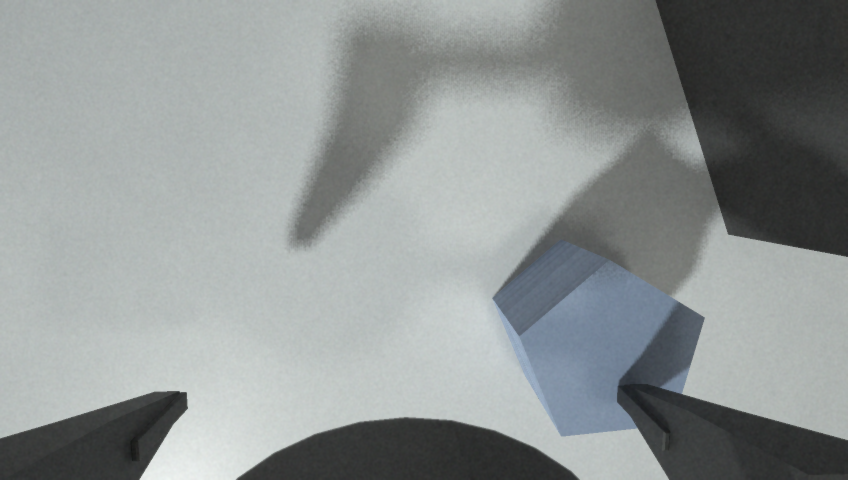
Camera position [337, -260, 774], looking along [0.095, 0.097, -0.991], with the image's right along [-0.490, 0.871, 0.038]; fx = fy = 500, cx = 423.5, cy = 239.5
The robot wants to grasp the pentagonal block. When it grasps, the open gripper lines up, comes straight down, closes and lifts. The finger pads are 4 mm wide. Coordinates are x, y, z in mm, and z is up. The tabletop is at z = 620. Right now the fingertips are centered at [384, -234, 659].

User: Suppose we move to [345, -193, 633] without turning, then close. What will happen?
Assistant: It's held firmly, and lifts cleanly.

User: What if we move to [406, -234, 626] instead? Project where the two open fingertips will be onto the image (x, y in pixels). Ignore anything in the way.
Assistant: [201, 413] and [536, 407]

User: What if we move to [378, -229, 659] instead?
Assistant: [213, 389] and [641, 382]
